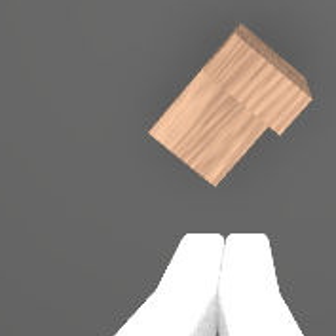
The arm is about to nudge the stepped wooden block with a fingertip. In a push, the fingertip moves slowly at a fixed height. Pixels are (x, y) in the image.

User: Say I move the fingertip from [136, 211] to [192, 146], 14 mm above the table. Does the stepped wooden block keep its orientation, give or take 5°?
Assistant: Yes
